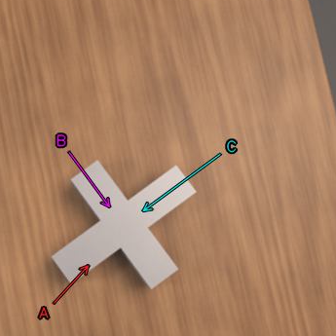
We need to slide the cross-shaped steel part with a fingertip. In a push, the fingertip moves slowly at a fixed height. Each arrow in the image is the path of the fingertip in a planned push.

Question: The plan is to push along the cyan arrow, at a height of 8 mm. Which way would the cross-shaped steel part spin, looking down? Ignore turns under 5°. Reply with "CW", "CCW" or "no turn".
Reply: no turn
